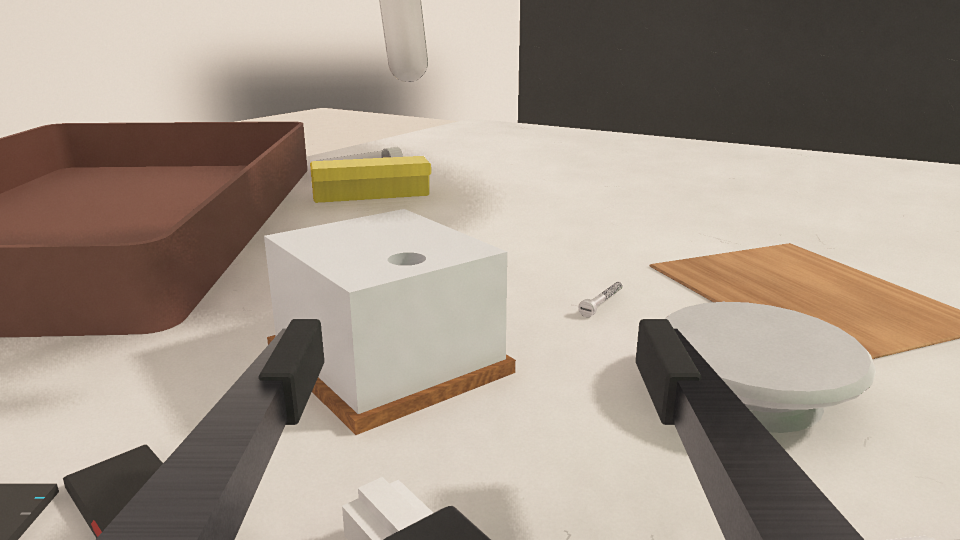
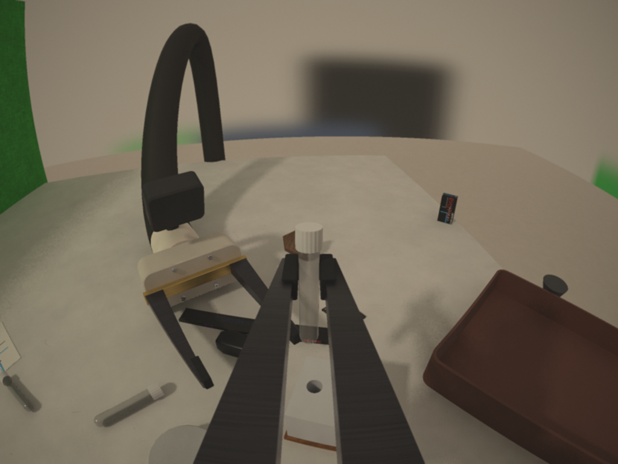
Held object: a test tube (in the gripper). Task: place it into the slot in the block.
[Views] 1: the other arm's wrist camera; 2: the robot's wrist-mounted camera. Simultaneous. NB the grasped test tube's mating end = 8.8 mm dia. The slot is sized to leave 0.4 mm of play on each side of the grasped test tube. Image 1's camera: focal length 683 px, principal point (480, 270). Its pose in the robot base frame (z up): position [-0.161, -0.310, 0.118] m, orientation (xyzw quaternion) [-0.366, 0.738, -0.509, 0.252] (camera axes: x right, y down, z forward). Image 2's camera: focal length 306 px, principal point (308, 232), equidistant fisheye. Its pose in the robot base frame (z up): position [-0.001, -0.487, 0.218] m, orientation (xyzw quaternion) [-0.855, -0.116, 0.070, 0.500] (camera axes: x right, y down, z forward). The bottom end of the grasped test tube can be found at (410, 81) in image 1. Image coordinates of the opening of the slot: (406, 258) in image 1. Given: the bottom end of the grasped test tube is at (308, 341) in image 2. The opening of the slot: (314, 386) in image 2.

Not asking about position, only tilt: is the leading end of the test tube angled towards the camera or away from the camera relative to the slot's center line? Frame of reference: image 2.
Towards
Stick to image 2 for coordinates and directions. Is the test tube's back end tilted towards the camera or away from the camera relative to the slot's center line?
Away
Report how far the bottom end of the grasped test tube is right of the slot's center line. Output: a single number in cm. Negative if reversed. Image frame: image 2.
-0.30
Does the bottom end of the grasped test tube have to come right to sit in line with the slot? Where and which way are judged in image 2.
Yes
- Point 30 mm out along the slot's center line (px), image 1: (401, 136)
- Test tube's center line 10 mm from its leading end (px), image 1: (404, 34)
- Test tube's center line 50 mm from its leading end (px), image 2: (308, 248)
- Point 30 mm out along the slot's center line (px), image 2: (315, 356)
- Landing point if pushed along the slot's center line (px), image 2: (309, 386)
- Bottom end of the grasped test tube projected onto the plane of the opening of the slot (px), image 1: (416, 261)
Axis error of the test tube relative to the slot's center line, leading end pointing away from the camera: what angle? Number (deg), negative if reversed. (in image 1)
5
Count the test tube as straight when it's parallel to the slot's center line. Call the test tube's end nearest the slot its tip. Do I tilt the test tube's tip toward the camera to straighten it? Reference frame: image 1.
Yes.
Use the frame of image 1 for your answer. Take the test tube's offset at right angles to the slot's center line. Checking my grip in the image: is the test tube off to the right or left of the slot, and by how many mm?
Right, 2.4 mm
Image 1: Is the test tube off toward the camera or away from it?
toward
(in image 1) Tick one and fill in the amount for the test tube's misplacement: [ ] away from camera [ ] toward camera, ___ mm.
Toward camera, 1.8 mm
